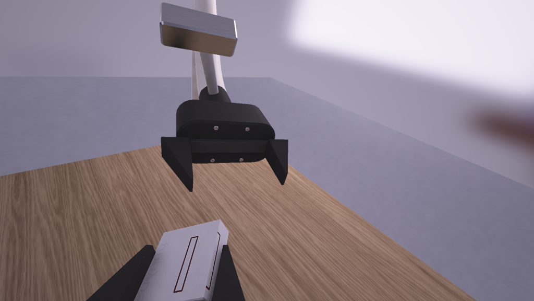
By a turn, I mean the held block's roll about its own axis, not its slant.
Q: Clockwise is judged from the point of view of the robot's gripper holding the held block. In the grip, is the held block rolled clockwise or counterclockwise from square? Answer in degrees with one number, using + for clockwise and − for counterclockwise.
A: -19
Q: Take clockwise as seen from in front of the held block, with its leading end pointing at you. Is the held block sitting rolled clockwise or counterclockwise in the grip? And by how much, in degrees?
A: Clockwise, 19 deg
